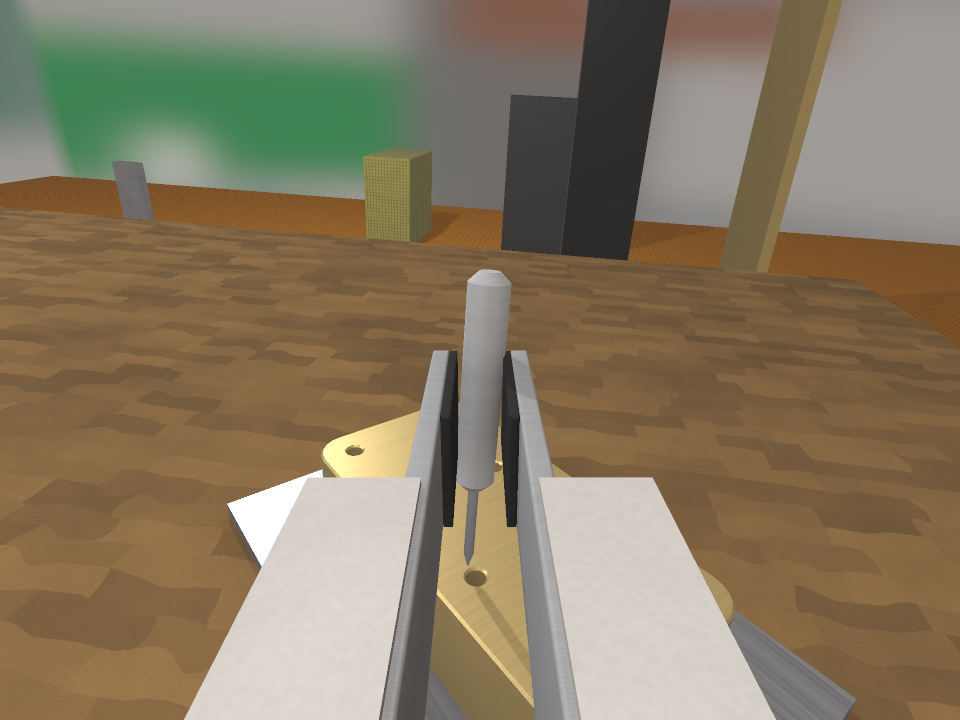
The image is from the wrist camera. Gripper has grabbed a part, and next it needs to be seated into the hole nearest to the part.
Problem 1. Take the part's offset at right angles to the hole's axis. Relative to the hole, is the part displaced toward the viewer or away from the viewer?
Away from the viewer

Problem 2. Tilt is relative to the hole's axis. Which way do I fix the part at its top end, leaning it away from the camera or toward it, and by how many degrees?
Toward the camera, 8°

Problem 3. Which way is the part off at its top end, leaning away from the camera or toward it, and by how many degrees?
Away from the camera, 8°

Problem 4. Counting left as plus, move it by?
-1.9 mm

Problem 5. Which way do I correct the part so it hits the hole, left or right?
right

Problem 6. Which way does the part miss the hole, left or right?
left
